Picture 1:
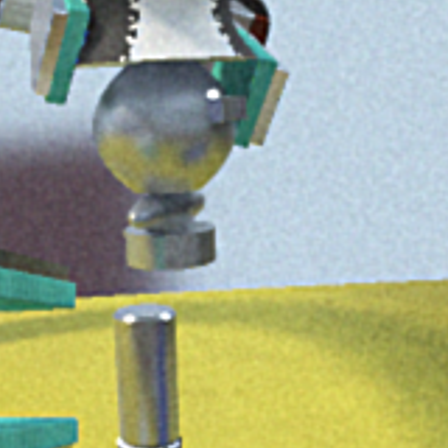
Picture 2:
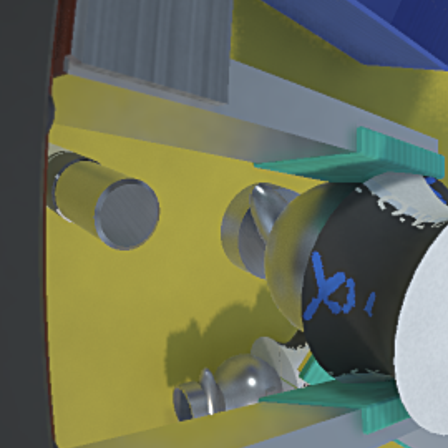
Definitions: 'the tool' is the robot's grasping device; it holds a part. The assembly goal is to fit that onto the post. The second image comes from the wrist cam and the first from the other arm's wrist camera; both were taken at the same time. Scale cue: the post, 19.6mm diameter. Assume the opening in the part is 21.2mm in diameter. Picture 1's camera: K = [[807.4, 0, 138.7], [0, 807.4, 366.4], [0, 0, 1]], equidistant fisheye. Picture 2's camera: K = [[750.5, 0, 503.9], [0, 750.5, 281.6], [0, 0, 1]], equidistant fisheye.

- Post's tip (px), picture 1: (144, 310)
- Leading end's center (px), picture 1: (171, 260)
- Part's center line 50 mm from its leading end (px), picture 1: (161, 73)
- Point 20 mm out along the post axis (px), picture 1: (141, 245)
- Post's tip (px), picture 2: (129, 215)
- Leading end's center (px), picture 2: (258, 226)
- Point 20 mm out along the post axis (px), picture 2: (157, 230)
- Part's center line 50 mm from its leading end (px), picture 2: (382, 277)
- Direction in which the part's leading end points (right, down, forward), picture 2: [-0.77, -0.27, 0.57]
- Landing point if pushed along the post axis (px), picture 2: (224, 213)
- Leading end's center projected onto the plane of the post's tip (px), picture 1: (174, 331)
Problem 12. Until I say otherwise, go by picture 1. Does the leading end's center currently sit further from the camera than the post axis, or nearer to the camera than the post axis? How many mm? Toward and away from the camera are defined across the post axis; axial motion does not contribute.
Nearer, 28.5 mm
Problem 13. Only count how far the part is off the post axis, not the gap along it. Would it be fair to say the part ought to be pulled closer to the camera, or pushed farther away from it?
pushed
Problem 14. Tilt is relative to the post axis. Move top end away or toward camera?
away
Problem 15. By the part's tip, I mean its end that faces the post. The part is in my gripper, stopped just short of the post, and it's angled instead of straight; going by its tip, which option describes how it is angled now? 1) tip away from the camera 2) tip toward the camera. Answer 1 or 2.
1
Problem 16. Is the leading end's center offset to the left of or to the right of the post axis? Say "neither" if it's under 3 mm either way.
Right
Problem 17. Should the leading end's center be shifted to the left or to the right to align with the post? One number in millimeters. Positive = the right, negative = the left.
-8.5
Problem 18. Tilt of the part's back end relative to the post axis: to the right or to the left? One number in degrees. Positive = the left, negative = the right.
1
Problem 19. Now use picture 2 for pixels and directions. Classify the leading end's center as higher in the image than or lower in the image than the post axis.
Higher
